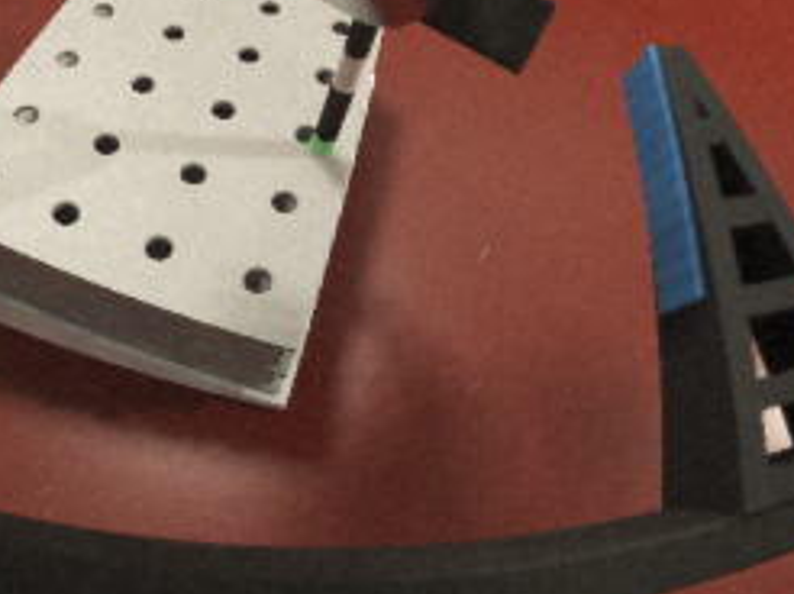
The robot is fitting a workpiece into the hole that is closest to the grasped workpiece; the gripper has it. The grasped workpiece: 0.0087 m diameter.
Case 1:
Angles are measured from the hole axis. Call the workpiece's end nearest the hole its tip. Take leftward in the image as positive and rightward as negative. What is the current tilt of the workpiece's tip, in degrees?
2.9°
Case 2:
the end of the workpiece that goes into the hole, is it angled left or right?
left
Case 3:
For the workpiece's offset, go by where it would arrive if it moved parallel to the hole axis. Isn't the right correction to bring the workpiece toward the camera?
No
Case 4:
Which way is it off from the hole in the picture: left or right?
Right
